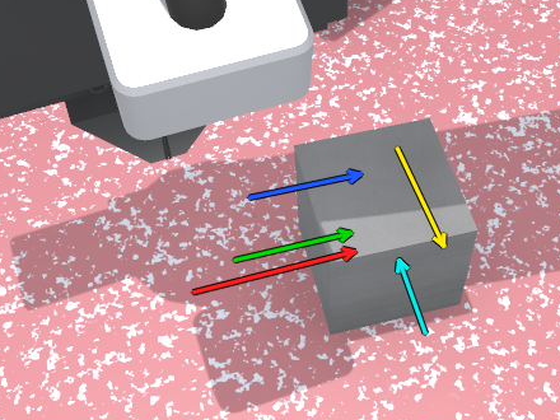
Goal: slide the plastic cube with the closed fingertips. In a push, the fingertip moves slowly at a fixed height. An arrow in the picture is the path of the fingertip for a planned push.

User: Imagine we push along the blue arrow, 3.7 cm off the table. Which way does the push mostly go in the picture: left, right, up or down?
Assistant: right

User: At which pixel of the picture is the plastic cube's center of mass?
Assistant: [379, 227]

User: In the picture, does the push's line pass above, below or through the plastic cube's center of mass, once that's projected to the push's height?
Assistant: Above it

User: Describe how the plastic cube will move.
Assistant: It slides, and turns clockwise by about 35° (seen from above).
